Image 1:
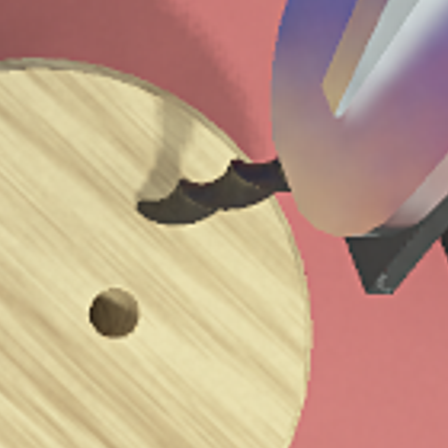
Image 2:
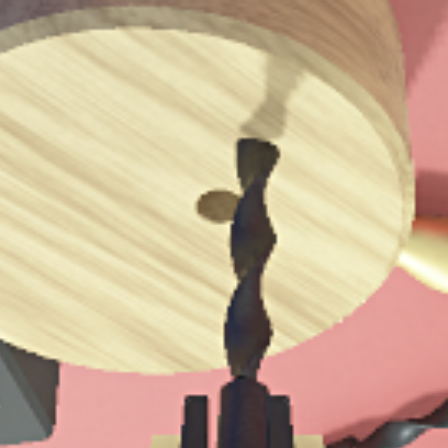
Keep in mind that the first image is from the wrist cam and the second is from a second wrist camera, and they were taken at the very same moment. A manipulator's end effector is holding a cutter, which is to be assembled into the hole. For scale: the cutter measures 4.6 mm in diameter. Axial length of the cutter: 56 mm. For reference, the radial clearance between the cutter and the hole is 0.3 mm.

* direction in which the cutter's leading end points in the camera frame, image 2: [0.04, -0.78, 0.62]
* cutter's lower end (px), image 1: (157, 210)
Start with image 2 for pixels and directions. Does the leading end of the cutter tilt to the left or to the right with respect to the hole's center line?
right
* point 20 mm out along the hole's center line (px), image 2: (218, 355)
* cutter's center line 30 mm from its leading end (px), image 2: (245, 383)
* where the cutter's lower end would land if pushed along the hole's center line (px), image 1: (152, 212)
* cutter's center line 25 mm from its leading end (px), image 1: (270, 173)
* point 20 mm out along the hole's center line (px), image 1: (205, 298)
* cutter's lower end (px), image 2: (257, 146)
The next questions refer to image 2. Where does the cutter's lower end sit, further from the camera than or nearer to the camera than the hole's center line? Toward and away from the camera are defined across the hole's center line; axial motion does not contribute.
nearer
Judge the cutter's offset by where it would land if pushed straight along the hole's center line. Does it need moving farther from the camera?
Yes.
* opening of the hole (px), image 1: (115, 312)
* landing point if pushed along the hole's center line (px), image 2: (257, 139)
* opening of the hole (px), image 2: (220, 207)
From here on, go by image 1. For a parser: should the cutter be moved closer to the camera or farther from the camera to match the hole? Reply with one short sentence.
It should be moved closer to the camera.
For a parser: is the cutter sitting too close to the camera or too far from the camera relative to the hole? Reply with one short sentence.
It is too far from the camera.
